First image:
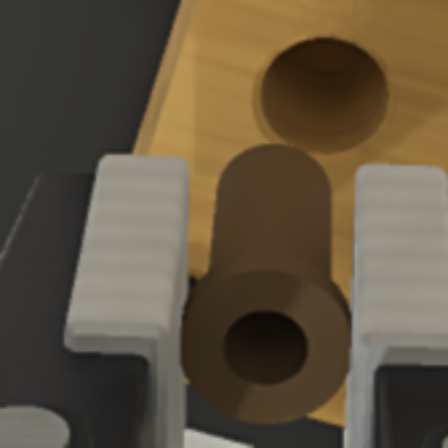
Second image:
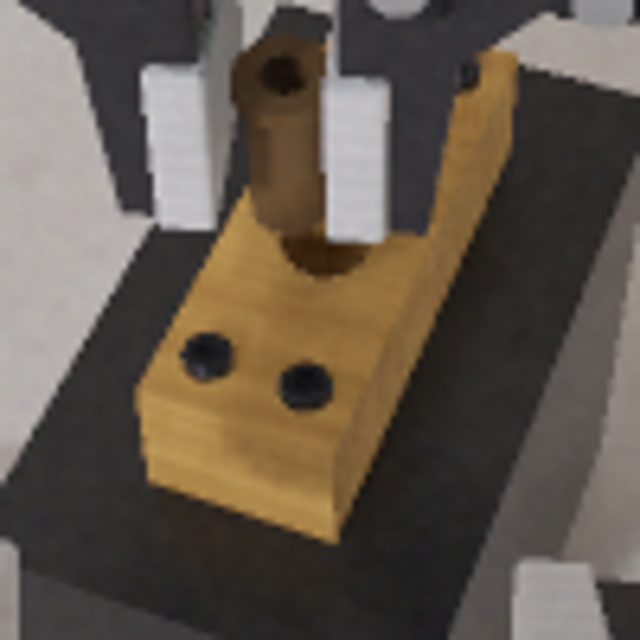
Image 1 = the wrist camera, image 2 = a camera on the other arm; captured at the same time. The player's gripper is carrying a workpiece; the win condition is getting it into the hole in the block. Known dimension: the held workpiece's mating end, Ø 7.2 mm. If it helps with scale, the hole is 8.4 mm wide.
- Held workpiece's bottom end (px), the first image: (274, 195)
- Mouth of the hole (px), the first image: (324, 99)
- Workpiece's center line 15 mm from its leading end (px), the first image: (267, 323)
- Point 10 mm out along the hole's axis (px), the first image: (323, 172)
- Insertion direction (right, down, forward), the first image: [0.02, -0.33, 0.94]
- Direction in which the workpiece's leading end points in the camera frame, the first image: [0.02, -0.33, 0.94]
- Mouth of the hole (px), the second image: (324, 240)
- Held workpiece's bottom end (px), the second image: (289, 206)
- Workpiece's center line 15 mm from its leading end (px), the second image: (285, 95)
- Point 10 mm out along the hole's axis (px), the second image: (323, 172)
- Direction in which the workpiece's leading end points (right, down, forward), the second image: [0.03, 0.63, 0.77]
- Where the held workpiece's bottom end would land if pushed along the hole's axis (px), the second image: (291, 260)
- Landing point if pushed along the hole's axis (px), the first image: (277, 136)

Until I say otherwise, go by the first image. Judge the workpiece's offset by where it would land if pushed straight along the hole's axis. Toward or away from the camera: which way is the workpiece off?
Away from the camera

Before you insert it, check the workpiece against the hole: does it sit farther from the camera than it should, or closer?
Farther

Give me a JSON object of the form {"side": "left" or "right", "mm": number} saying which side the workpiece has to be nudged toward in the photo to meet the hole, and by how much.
{"side": "right", "mm": 3}

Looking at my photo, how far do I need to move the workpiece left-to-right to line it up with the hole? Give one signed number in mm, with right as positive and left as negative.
+3 mm

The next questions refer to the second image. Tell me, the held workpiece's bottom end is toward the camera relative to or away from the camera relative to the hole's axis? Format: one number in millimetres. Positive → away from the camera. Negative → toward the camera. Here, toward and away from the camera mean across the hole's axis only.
-2

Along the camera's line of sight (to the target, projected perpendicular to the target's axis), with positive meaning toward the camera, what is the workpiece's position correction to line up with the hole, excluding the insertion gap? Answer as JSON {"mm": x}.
{"mm": -2}

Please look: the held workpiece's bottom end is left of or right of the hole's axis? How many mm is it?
Left, 3 mm

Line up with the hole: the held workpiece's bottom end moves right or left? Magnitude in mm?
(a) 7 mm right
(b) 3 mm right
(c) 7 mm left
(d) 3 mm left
b
